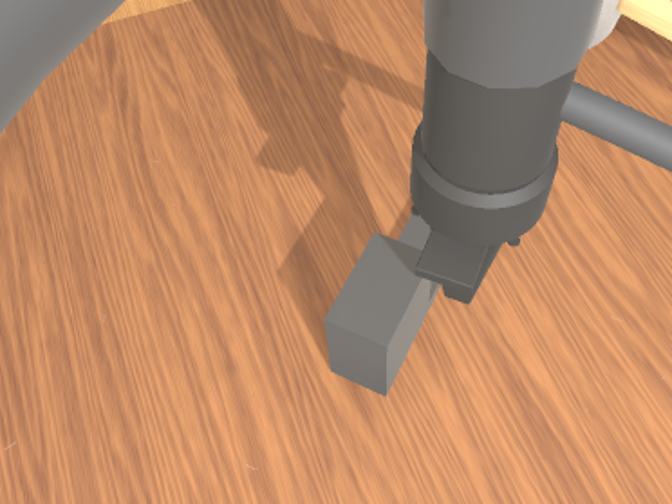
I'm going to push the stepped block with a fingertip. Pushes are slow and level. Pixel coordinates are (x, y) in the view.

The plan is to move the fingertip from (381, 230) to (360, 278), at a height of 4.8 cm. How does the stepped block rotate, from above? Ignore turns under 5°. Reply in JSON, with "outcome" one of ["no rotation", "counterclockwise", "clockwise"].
{"outcome": "counterclockwise"}

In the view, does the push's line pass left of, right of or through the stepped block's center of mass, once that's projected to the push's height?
Left of it

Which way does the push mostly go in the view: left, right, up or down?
down
